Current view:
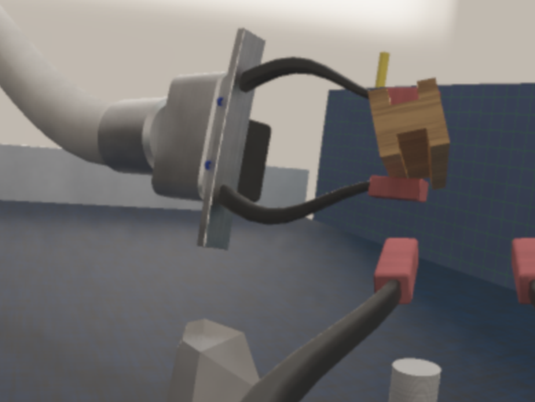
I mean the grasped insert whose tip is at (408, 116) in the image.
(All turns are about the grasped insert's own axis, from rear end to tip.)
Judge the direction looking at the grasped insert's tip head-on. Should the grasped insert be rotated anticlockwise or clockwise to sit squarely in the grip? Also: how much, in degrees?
Clockwise, 20°
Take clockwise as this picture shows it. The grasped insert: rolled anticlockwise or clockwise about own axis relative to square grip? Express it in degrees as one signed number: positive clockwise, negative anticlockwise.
-20
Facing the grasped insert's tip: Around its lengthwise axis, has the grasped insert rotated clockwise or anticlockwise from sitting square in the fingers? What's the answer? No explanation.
Anticlockwise
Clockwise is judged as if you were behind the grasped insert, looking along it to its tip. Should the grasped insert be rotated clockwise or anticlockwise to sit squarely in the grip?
Anticlockwise
